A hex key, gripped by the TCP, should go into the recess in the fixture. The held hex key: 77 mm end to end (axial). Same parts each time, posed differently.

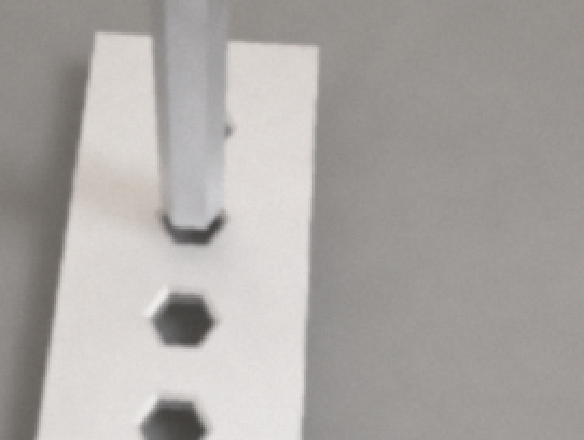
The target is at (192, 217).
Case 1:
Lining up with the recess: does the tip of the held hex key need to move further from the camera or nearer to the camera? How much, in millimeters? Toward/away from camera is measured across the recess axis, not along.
0.0 mm
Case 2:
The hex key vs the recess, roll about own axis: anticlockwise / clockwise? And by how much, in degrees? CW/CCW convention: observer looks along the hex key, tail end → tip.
0 degrees
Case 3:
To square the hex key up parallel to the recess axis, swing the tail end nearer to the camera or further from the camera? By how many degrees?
0 degrees
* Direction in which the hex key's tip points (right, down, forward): [-0.04, 0.46, 0.89]

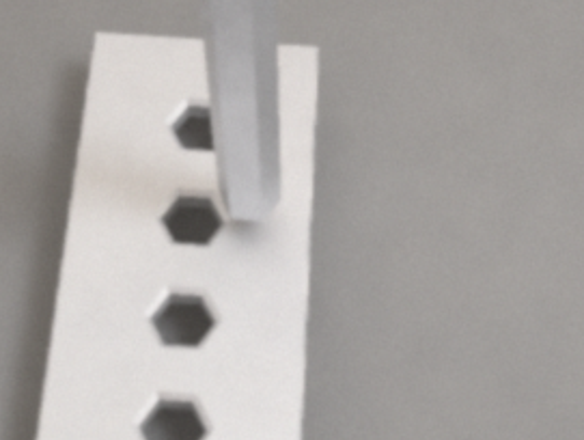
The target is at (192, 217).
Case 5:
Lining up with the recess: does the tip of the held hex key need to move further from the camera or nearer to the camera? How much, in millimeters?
1.0 mm nearer
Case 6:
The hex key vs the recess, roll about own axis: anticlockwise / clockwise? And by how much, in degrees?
5 degrees clockwise
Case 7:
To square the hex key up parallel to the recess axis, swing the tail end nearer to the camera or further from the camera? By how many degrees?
0 degrees
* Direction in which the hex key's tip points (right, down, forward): [0.03, 0.46, 0.89]
